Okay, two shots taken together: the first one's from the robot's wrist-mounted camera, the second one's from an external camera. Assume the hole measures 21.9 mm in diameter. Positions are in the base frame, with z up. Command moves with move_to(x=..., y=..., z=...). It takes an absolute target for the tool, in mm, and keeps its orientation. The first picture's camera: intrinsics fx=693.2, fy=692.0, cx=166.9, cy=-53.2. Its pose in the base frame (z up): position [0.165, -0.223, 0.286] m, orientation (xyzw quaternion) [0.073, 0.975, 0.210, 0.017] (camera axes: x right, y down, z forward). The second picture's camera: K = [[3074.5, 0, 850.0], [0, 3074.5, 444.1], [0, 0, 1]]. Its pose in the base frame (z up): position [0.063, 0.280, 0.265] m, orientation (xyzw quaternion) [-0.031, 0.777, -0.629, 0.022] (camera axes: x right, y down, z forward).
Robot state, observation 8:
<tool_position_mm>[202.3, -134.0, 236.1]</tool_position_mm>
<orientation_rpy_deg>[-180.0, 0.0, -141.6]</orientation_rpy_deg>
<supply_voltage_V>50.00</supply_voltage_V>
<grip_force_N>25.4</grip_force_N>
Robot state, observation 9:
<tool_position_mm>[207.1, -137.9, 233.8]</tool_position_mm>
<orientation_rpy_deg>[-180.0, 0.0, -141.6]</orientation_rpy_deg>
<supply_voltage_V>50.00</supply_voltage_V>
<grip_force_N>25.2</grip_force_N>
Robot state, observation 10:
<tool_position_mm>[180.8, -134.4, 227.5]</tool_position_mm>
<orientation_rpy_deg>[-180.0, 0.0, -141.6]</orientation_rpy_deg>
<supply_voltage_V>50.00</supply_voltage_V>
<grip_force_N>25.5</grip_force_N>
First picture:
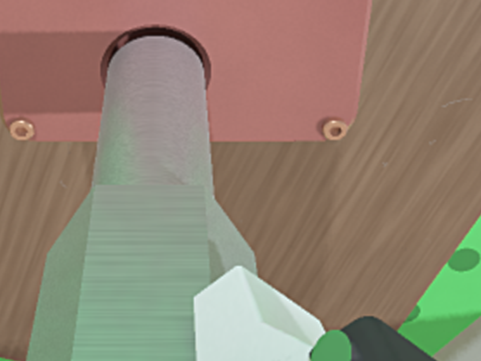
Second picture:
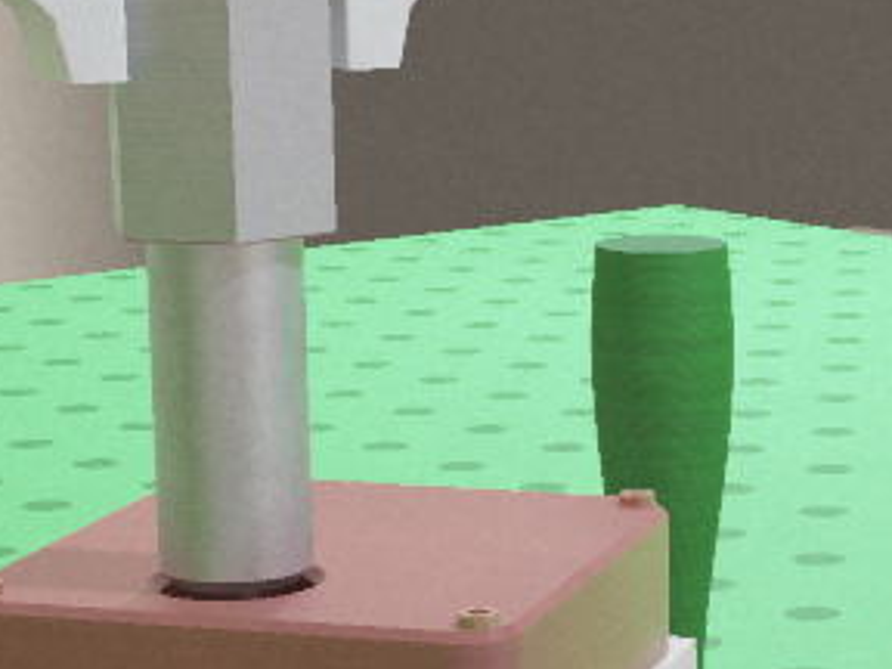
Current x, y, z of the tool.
[180.8, -134.4, 227.5]
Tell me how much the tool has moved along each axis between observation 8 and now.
[-21.5, -0.4, -8.6]
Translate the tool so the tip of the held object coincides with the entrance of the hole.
move_to(x=180.9, y=-134.3, z=227.3)
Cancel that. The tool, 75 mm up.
move_to(x=180.8, y=-134.4, z=302.5)
